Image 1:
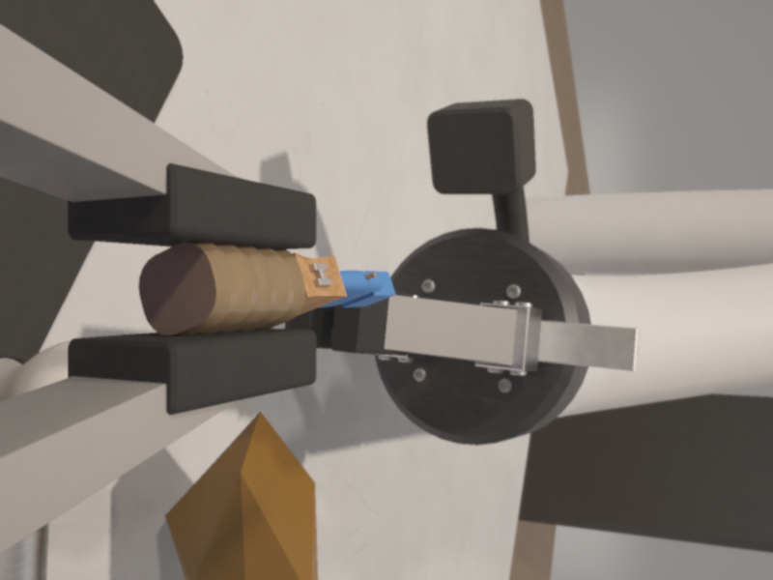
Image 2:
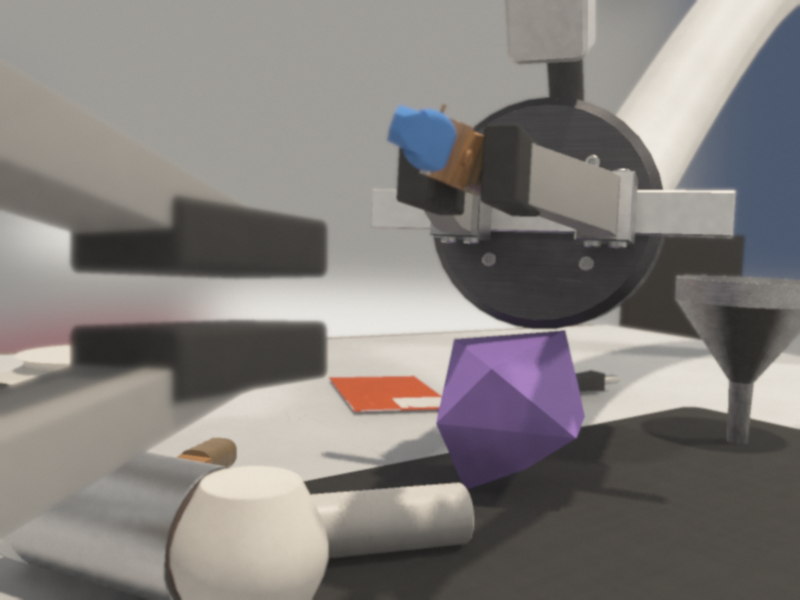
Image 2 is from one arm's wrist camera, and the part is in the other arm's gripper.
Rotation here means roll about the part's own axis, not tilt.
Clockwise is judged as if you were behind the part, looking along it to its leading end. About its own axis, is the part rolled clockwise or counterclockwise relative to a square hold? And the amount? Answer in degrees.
19 degrees counterclockwise
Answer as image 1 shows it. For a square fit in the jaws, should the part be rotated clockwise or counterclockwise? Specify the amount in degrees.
19 degrees clockwise
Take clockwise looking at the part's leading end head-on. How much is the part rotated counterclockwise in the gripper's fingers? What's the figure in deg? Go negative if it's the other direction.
-19
